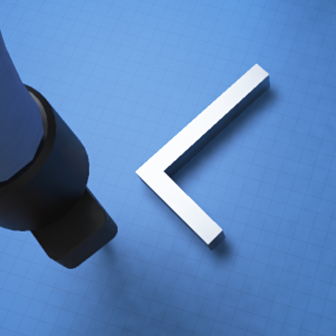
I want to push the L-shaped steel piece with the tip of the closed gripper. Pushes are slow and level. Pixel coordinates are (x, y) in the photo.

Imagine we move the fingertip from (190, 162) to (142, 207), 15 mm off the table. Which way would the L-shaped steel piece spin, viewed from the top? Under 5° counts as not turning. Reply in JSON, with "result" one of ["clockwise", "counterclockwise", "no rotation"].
{"result": "no rotation"}
